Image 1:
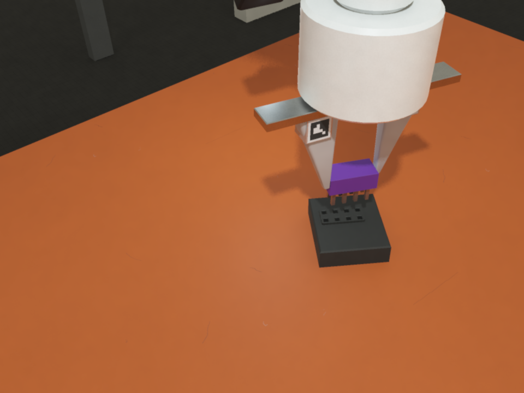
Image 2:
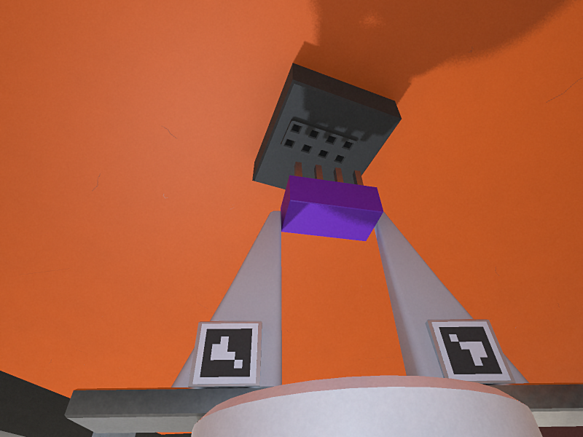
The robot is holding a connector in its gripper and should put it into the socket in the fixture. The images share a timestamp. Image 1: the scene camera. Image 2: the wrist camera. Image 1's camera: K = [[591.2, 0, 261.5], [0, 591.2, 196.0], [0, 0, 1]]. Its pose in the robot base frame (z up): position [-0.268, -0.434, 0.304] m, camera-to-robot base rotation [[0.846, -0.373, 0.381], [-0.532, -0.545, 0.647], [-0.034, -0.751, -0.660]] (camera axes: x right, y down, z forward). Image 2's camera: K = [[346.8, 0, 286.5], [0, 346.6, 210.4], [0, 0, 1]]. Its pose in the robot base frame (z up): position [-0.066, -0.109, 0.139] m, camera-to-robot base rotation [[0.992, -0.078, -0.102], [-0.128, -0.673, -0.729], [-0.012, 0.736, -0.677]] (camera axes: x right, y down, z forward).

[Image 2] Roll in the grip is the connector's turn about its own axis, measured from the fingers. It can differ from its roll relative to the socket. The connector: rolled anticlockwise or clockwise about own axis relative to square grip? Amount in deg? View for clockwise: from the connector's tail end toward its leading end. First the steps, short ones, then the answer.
Across its leading end, its midline runs from (292, 171) to (355, 180)
Square in the fingers, that would run from (291, 176) to (357, 176)
So it's rolled about 10° clockwise
Answer: Clockwise, 10°

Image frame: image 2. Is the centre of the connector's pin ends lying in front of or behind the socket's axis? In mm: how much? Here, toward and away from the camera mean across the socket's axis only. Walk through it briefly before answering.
Image 2: leading end at (324, 176), socket at (318, 144)
Image 1: leading end at (347, 197), socket at (341, 214)
Let g be the gap along the axis, d the offset away from image 2's camera, and s the offset to the right in image 2
s ≈ 1.3 mm
In image 2 it looks 12.7 mm out along the axis: 0.6 g + 0.8 d - 0.01 s = 12.7
In image 1 it looks 12.0 mm out along the axis: 0.73 g - 0.51 d + 0.45 s = 12.0
Solving: g = 17.5 mm, d = 2.7 mm
Answer: Behind, 2.7 mm

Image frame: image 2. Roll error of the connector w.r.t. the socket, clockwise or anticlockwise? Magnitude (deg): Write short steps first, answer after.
Across its leading end, its midline runs from (292, 171) to (355, 180)
Matched to the socket, that would run from (294, 167) to (353, 184)
So it's rolled about 9° anticlockwise
Answer: Anticlockwise, 9°

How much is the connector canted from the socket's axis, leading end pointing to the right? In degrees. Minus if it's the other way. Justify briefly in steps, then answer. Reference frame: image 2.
Leading end at (324, 176)
20 mm back along its center line: (329, 212)
If it were straight, that would be at (328, 212)
The difference has a component of 1.4 px to the right
At about 2.76 px/mm, that's 1.4 / 2.76 = 0.5 mm
Its tail end leans asin(0.5 / 20) = 1° that way, so its leading end points to the left
Answer: -1

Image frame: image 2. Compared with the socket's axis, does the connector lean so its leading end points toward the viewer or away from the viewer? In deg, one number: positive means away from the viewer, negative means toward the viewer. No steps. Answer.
0

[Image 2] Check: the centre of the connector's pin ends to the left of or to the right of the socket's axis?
Right

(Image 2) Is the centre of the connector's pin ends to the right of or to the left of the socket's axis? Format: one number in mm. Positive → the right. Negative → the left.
1.3

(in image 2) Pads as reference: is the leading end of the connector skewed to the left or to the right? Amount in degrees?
0°
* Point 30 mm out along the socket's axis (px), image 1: (344, 182)
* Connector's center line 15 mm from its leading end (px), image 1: (349, 180)
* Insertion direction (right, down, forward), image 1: [0.03, 0.75, 0.66]
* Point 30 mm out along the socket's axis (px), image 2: (322, 193)
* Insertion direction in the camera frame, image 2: [0.01, -0.74, 0.68]
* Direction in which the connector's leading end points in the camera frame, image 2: [-0.02, -0.74, 0.67]
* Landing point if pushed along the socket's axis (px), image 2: (322, 149)
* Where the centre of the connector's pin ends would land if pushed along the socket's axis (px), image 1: (345, 216)
